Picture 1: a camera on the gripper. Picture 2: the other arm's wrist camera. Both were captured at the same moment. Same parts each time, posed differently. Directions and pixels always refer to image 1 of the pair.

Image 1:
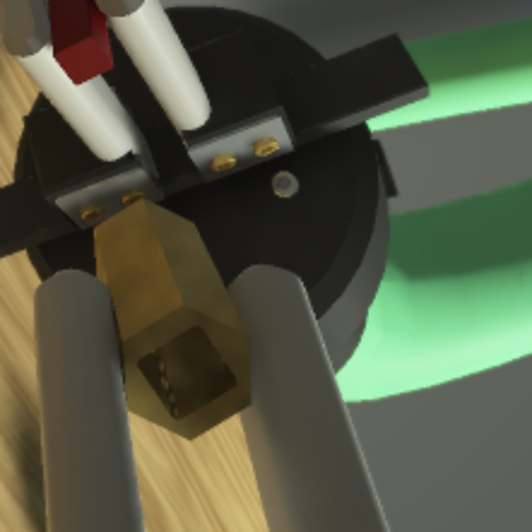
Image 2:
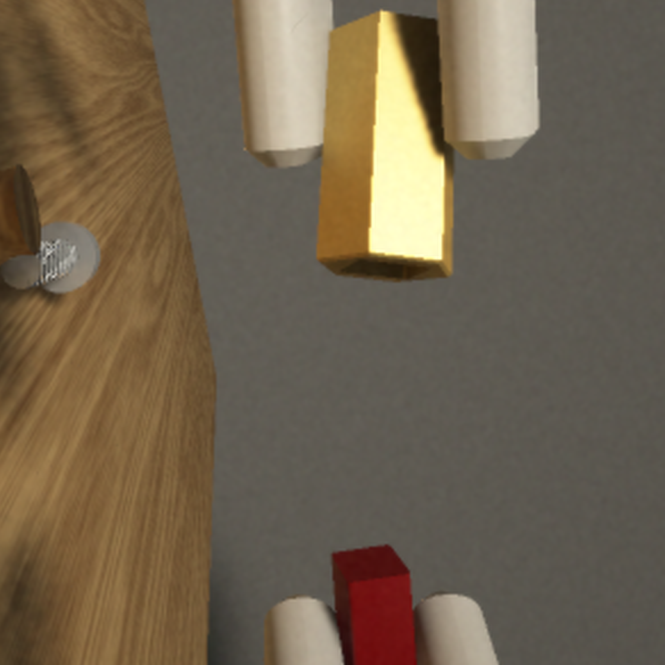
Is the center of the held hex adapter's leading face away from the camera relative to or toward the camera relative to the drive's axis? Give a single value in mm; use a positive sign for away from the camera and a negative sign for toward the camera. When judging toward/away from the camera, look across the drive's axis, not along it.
+4

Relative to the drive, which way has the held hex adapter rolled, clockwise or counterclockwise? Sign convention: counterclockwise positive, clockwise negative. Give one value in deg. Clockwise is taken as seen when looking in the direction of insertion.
0

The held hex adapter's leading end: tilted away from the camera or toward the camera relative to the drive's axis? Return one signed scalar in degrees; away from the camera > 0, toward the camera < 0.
+22

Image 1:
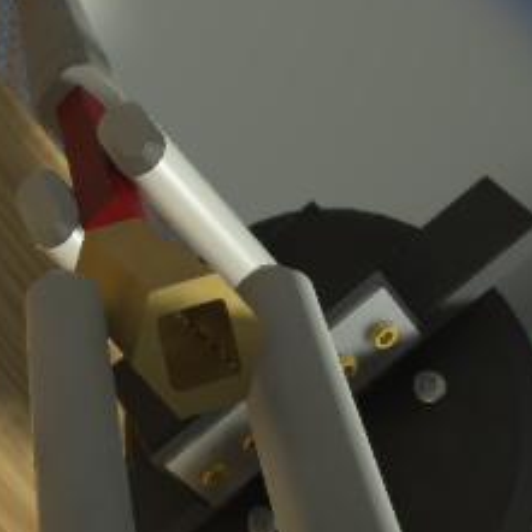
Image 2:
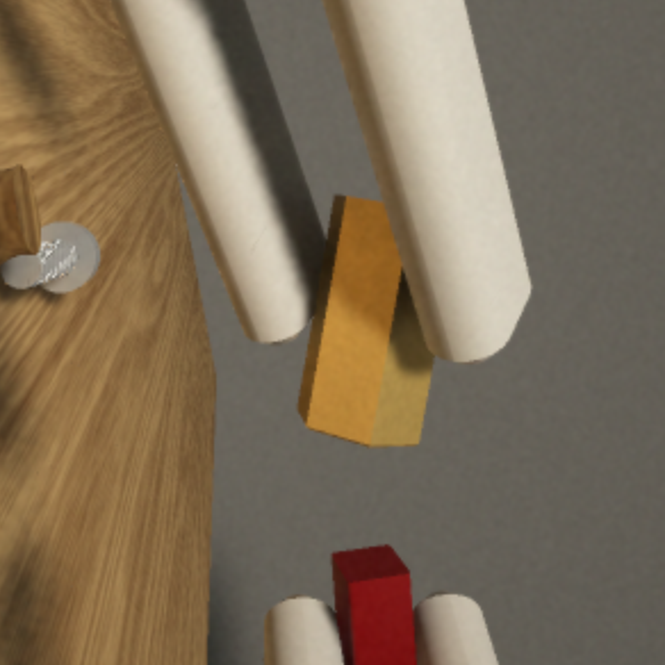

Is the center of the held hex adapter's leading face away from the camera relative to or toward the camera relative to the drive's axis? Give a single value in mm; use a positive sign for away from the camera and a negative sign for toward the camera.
-1

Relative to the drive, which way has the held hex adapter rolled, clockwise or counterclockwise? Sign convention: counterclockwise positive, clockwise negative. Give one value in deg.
-35

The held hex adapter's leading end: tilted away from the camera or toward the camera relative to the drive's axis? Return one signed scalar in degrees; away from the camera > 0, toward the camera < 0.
+9

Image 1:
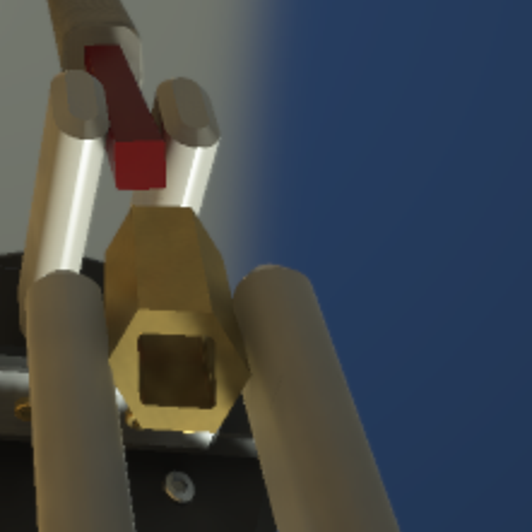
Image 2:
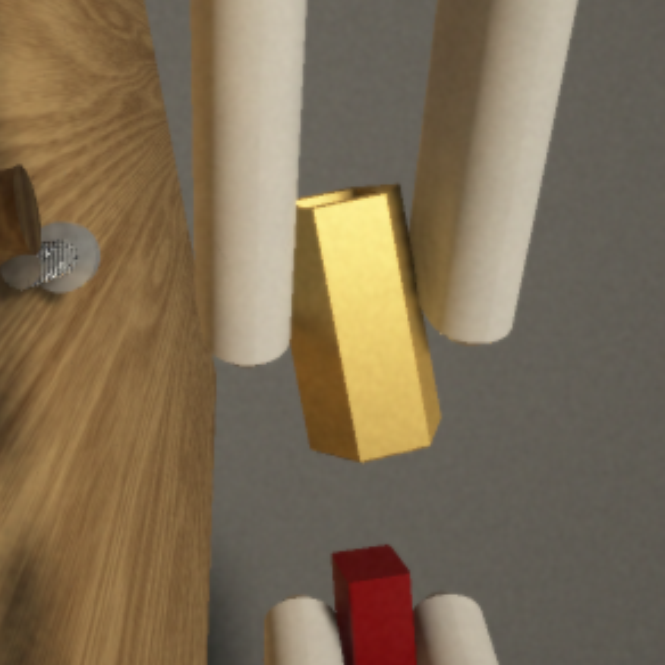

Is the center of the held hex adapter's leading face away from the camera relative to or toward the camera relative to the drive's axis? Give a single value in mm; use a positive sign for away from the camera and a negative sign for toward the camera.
+4

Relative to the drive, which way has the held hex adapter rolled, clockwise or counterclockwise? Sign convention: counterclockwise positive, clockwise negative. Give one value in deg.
-1

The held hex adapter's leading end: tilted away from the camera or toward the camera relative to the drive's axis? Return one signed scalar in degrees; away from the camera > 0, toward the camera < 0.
+2
